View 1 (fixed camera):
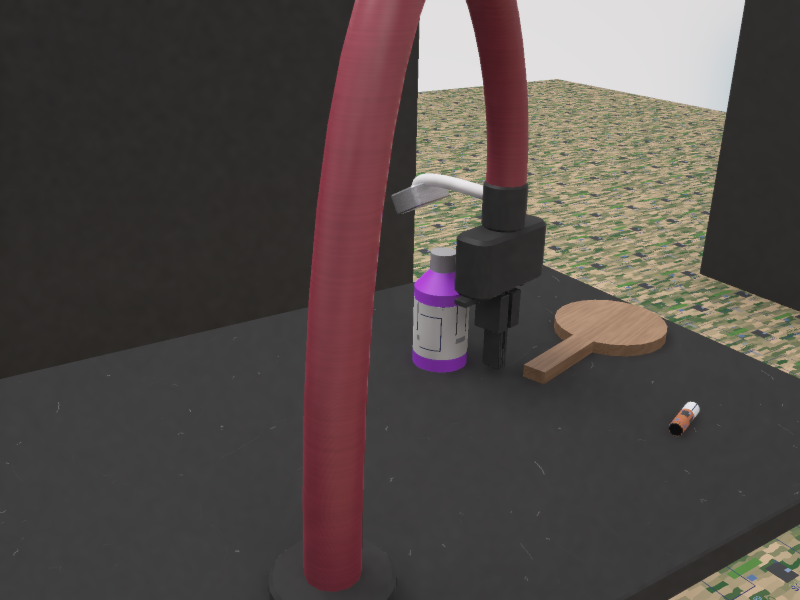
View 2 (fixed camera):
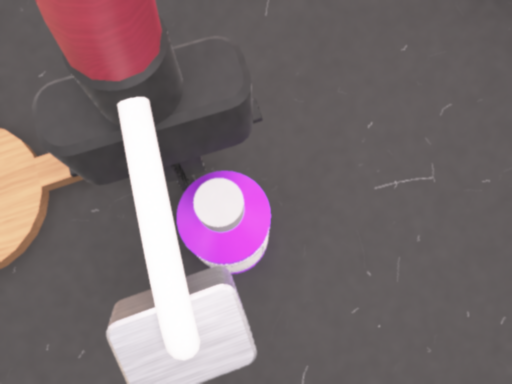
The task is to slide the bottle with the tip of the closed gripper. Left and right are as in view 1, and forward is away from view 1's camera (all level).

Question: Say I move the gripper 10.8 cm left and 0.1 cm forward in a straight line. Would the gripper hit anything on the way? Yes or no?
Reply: Yes
